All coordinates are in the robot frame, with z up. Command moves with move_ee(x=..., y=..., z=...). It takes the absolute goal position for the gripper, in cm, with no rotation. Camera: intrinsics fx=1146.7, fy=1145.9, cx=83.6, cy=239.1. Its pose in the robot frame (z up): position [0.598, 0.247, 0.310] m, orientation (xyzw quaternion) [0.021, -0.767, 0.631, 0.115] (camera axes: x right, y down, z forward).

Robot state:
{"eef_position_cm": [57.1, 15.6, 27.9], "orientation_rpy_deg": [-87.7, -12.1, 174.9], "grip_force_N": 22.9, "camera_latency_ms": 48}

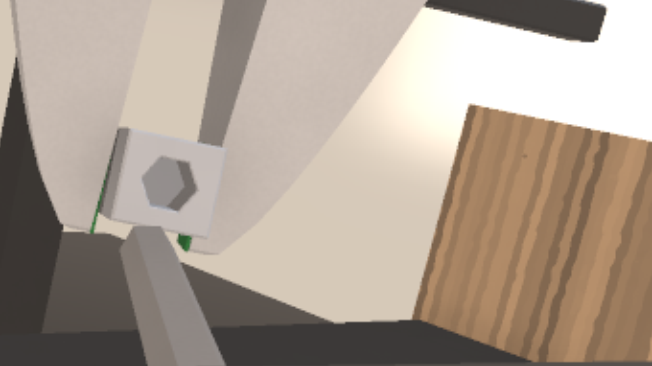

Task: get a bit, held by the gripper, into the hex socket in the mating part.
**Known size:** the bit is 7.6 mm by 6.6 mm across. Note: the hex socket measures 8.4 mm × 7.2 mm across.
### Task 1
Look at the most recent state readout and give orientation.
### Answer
[-87.7, -12.1, 174.9]
